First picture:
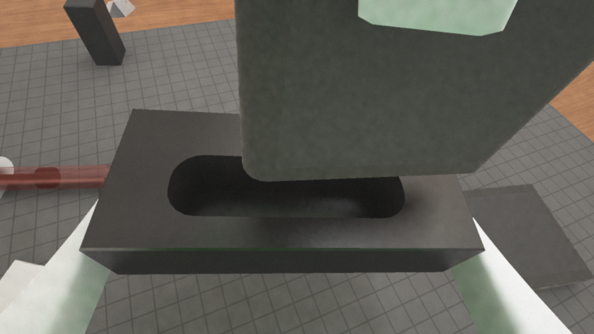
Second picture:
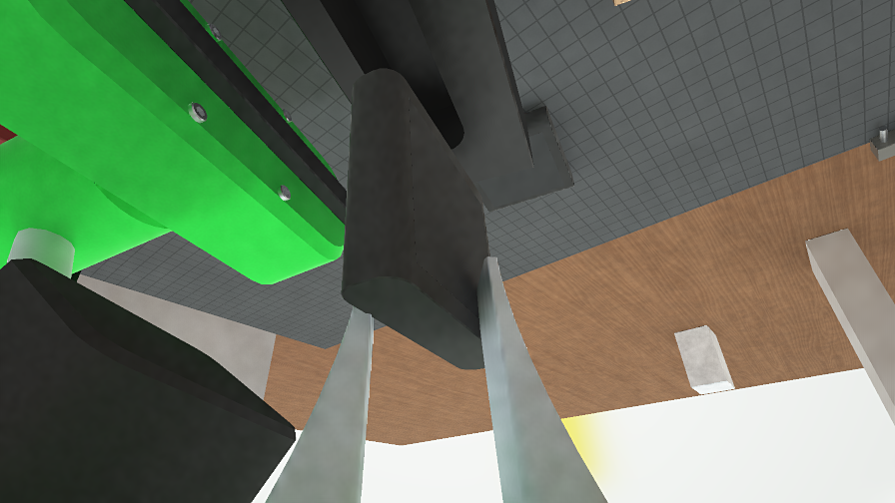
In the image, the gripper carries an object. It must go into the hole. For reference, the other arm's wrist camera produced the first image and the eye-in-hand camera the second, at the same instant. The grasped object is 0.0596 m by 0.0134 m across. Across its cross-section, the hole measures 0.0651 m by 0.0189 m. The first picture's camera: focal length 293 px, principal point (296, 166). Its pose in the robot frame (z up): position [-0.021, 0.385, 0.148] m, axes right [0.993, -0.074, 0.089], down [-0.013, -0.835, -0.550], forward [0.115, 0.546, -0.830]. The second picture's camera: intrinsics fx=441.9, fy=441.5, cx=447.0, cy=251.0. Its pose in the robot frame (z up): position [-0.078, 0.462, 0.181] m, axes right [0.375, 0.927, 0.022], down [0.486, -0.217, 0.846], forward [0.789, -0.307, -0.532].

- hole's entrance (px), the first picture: (290, 185)
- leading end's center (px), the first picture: (366, 155)
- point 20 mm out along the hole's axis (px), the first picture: (298, 140)
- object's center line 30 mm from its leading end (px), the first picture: (424, 39)
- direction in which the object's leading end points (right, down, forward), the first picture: [-0.12, 0.59, 0.80]
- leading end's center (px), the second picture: (427, 154)
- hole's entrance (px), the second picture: (400, 70)
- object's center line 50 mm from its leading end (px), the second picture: (439, 321)
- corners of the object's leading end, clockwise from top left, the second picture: (342, 84), (393, 60), (486, 203), (449, 215)
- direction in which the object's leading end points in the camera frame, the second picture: [-0.08, -0.85, 0.52]
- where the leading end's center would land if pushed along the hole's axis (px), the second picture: (427, 117)
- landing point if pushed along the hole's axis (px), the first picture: (351, 185)

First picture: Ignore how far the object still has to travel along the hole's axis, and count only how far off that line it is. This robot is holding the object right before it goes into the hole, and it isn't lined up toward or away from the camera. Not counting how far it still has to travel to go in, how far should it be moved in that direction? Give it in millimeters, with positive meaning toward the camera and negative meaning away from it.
+6.7 mm

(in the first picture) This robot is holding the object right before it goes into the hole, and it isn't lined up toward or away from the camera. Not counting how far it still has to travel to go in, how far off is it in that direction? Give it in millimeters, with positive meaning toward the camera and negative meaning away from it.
-6.7 mm

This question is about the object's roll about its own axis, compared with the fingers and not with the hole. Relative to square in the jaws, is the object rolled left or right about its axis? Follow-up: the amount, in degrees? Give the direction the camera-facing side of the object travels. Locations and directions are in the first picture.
right, 32°

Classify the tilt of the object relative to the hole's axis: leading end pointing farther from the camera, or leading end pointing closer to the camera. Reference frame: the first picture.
closer

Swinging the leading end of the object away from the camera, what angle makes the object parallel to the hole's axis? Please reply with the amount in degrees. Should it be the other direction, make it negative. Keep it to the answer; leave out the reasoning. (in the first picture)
3

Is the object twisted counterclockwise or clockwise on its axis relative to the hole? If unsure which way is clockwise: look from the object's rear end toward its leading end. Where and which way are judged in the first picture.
counterclockwise

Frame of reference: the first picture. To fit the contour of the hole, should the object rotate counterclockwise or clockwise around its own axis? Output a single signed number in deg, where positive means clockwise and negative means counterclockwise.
5
